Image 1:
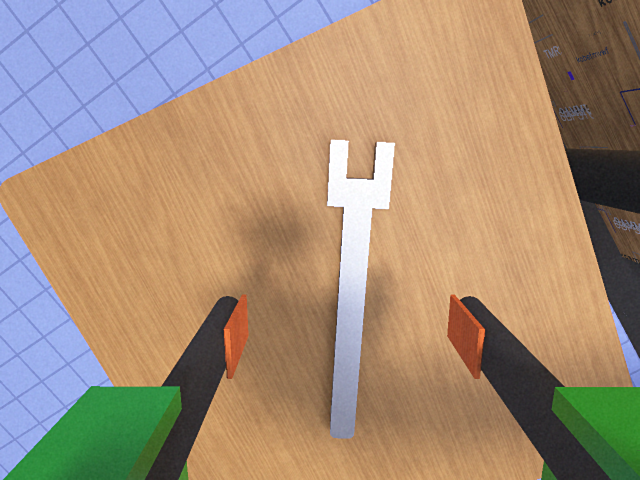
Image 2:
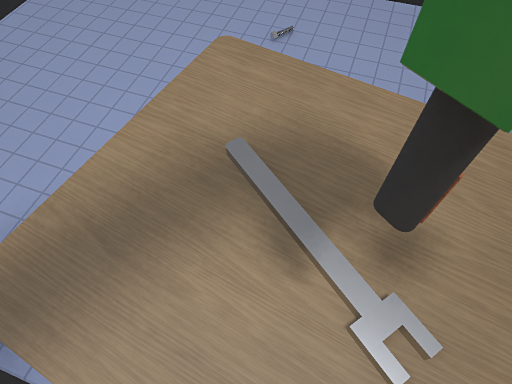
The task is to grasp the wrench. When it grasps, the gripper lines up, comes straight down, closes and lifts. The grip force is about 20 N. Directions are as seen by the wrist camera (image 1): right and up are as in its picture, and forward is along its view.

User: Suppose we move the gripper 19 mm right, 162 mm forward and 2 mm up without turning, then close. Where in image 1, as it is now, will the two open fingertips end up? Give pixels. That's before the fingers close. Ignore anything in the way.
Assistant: [308, 275] and [408, 275]

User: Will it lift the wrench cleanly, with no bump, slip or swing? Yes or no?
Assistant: Yes
